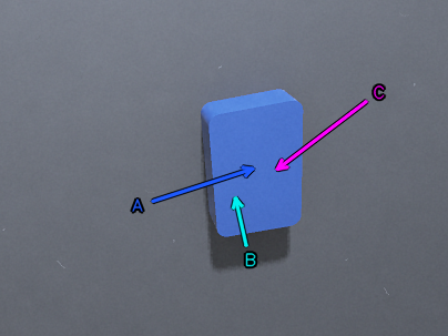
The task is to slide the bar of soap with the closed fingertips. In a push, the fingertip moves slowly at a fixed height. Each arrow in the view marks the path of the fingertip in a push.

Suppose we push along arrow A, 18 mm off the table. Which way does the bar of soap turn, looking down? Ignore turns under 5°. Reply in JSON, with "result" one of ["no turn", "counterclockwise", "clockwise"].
{"result": "no turn"}
